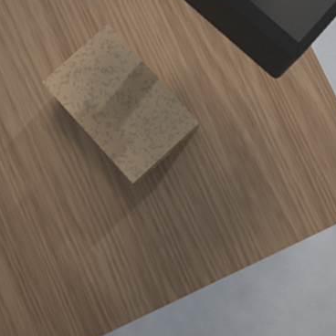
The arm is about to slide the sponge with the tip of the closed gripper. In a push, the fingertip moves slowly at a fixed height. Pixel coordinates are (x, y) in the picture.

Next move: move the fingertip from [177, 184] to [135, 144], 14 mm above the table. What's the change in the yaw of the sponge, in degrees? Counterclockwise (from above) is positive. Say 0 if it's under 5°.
-7
